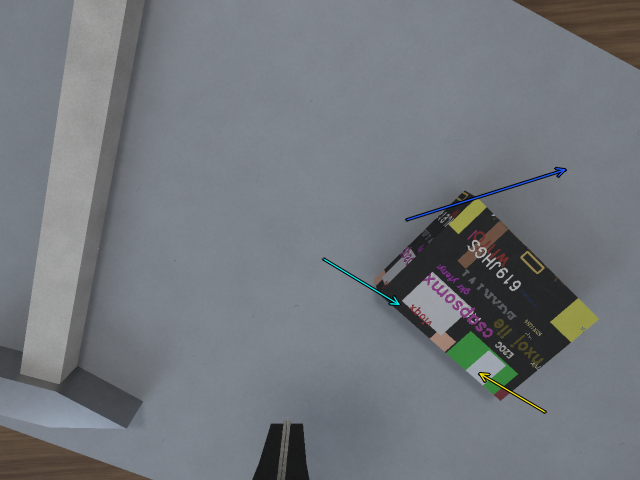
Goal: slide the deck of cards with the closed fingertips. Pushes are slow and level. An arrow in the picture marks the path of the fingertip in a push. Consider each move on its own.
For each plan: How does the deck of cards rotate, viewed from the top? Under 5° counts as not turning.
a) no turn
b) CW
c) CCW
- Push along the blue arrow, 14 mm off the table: b
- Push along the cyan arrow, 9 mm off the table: c
